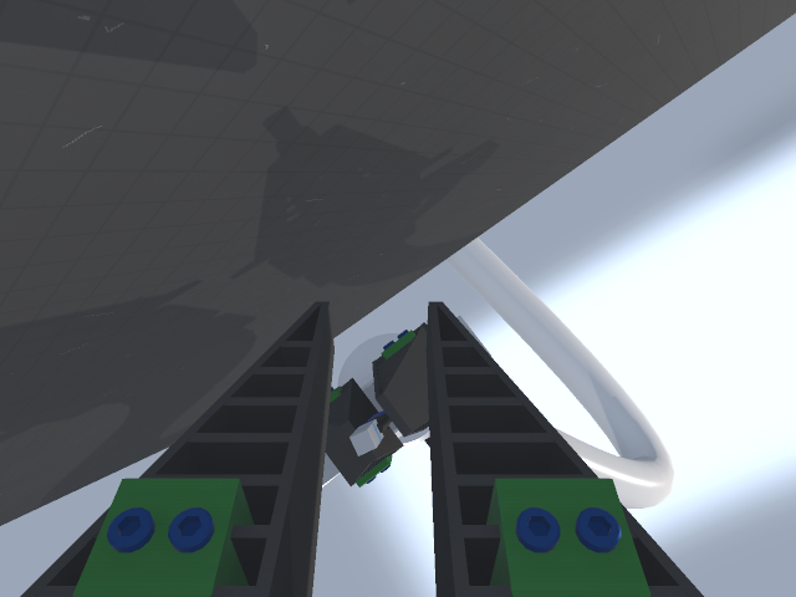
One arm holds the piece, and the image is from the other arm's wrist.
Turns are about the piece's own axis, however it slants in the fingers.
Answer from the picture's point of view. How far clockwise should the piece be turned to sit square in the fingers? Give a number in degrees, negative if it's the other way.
-12

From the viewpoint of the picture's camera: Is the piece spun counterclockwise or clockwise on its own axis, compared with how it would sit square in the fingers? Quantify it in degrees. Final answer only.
12 degrees clockwise

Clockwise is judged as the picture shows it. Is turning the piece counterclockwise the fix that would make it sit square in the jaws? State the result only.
Yes

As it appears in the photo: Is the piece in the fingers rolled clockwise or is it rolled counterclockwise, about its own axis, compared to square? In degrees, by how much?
12 degrees clockwise
